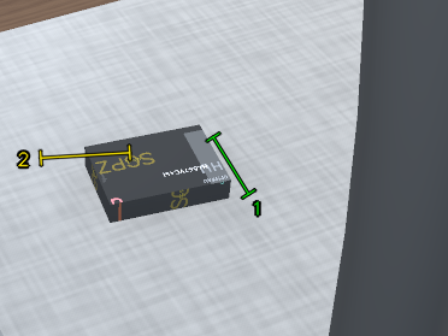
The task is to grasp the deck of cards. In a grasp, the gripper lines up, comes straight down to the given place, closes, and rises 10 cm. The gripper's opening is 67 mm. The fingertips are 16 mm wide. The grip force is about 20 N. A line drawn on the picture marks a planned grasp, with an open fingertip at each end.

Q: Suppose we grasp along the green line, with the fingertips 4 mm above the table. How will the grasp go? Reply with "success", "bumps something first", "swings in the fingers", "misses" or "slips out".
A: misses
